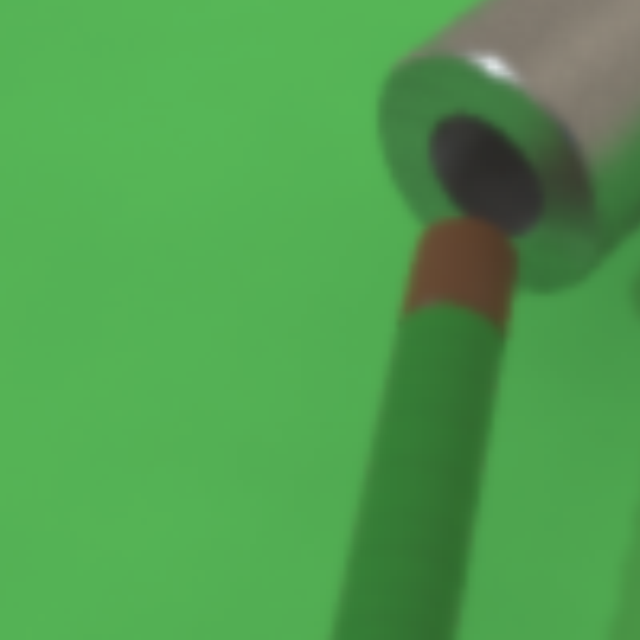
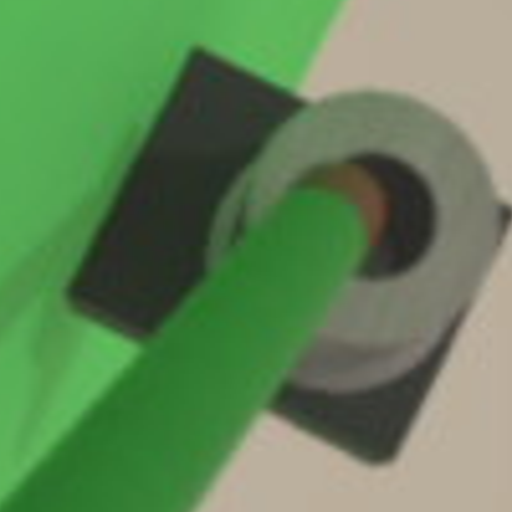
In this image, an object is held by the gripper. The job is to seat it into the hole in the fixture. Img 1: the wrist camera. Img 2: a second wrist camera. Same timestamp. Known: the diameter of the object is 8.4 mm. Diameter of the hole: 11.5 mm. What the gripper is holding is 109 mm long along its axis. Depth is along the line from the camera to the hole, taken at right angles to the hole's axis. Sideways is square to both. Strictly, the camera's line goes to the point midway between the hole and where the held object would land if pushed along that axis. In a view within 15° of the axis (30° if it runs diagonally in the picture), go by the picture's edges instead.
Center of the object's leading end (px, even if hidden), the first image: [468, 249]
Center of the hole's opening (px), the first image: [485, 176]
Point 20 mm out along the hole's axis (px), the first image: [323, 316]
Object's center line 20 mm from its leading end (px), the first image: [432, 433]
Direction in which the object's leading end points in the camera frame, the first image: [0.00, -0.68, 0.73]
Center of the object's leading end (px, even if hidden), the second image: [338, 205]
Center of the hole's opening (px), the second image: [373, 215]
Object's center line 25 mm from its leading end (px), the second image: [273, 289]
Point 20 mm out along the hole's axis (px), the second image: [407, 174]
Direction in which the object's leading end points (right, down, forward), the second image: [0.36, -0.35, 0.87]
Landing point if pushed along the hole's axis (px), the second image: [332, 215]
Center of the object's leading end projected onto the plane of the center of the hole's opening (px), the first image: [507, 215]
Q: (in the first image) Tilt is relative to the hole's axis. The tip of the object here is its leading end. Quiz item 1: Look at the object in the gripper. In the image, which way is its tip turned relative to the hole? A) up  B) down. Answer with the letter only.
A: A
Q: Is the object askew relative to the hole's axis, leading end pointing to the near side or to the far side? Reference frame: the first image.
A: Far side
